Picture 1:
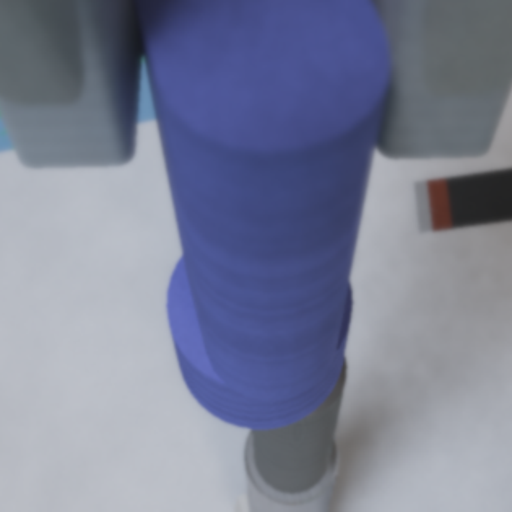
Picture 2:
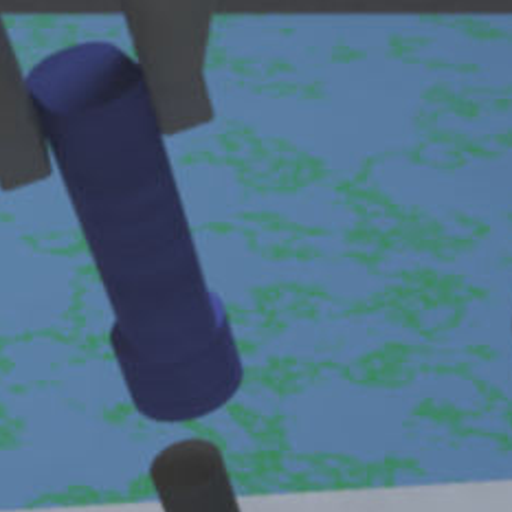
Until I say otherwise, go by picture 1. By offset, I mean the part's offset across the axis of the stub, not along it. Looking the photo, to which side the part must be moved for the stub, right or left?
Right
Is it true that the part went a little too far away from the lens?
No
